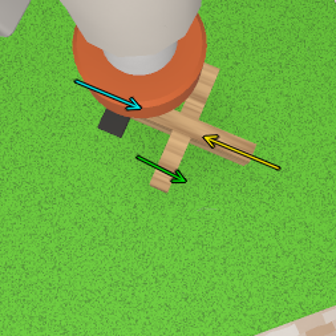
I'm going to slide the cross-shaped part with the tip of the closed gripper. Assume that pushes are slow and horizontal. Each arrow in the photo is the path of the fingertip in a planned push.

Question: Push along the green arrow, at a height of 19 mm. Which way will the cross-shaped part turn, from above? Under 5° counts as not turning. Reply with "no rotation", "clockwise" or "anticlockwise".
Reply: anticlockwise

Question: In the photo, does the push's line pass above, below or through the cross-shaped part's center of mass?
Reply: Below it

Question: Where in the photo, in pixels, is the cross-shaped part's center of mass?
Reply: (184, 128)

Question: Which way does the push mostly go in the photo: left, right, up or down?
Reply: right
